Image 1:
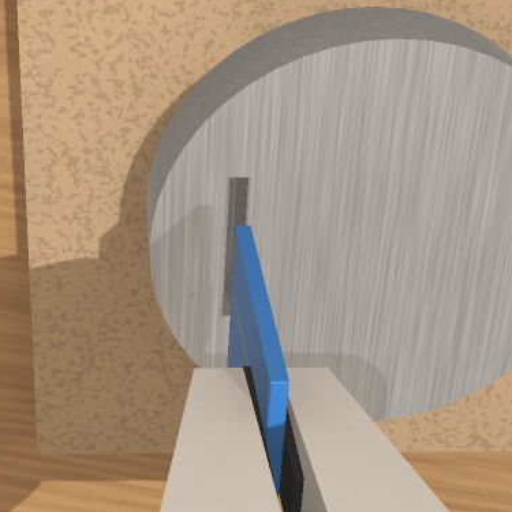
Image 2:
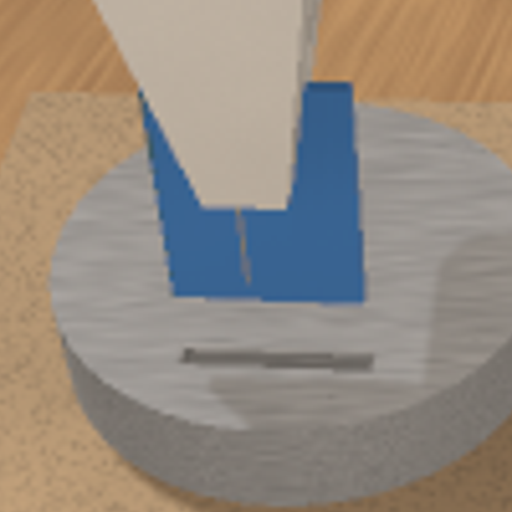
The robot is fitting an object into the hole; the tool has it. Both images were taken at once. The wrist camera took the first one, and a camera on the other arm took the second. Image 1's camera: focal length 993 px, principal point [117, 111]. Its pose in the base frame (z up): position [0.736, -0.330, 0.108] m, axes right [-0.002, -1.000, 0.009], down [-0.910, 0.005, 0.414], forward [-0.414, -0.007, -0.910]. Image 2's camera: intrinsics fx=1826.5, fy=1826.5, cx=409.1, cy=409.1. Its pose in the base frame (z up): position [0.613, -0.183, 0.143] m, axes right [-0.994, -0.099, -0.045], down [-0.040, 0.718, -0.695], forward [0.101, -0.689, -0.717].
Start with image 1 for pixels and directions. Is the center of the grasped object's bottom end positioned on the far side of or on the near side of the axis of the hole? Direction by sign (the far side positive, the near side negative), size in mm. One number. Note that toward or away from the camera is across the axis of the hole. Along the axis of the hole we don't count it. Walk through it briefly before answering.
Image 1: leading end at [238, 297], hole at [235, 250]
Image 2: leading end at [269, 296], hole at [276, 357]
Let g be the gap along the axis, d the offset away from image 1's camera, and s the offset to the right in image 1
s ≈ -1.0 mm
In image 1 it looks 6.5 mm out along the axis: 0.55 g + 0.84 d = 6.5
In image 2 it looks 7.7 mm out along the axis: 0.72 g - 0.02 d + 0.69 s = 7.7
Solving: g = 11.7 mm, d = 0.1 mm
=> +0.1
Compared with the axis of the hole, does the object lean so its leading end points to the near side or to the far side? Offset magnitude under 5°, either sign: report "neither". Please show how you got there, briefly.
Leading end at [238, 297]
30 mm back along its center line: [269, 453]
If it were straight, that would be at [269, 450]
The difference has a component of 2.9 px to the far side
At about 6.68 px/mm, that's 2.9 / 6.68 = 0.4 mm
Its back end leans asin(0.4 / 30) = 1° that way, so its leading end points to the near side
=> neither
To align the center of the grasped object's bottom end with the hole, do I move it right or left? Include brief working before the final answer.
Leading end at [238, 297], hole at [235, 250]
Gap along the axis ≈ 11.6 mm
Pushed straight in, it lands at [229, 252]
Its miss has a component of 6.5 px left
Scale that way ≈ 6.6 px/mm
Offset = 6.5 / 6.6 = 1.0 mm
=> right
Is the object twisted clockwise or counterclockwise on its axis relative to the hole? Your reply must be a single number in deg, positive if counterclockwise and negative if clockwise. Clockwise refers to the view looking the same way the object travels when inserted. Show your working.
Across its leading end, its midline runs from [230, 297] to [245, 297]
Matched to the hole, that would run from [230, 297] to [245, 297]
So it's rolled about 0°
=> 0
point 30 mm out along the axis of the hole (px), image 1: [263, 380]
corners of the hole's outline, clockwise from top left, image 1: [229, 179], [248, 179], [240, 317], [222, 317]
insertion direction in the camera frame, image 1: [-0.01, -0.41, 0.91]
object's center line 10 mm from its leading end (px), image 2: [262, 234]
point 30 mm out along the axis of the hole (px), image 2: [251, 174]
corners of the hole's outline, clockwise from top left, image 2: [184, 346], [373, 353], [370, 369], [180, 362]
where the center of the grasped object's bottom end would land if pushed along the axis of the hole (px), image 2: [278, 363]
